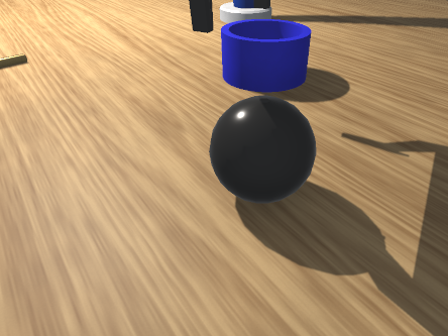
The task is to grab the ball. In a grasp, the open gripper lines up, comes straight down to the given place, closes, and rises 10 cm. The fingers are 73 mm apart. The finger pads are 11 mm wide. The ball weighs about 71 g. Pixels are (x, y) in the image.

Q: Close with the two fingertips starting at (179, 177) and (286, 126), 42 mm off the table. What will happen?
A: A finger hits the ball on the way in.
